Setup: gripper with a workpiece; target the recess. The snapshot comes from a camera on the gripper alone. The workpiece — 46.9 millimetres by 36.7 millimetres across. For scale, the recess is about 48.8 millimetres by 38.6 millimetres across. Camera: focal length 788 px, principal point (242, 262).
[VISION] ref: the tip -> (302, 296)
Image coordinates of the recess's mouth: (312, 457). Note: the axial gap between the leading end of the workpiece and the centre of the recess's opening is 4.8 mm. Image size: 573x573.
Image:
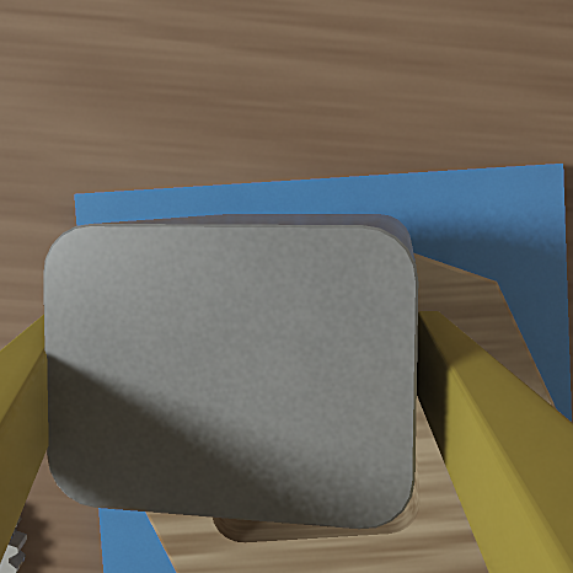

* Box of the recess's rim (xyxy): [202, 369, 421, 544]
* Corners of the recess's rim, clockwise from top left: (202, 382), (413, 369), (421, 531), (213, 544)
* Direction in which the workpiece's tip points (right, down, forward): [0.20, -0.08, 0.98]
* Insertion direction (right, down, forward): [0.00, -0.07, 1.00]
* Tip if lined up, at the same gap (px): (314, 464)
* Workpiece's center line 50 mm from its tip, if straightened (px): (326, 332)
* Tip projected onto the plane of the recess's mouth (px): (301, 294)
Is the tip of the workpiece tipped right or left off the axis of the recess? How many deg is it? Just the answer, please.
Right, 11°
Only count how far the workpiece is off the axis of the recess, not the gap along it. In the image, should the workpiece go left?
No
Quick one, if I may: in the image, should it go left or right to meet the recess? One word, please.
right
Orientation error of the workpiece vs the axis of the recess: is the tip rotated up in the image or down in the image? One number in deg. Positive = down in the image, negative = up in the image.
0
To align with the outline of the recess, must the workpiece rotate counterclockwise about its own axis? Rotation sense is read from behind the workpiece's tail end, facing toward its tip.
Yes
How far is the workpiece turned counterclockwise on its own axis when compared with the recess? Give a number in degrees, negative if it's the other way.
-4
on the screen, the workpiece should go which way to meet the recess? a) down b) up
a
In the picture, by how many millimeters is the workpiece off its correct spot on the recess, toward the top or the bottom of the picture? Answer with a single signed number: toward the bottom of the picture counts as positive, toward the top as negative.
-38 mm
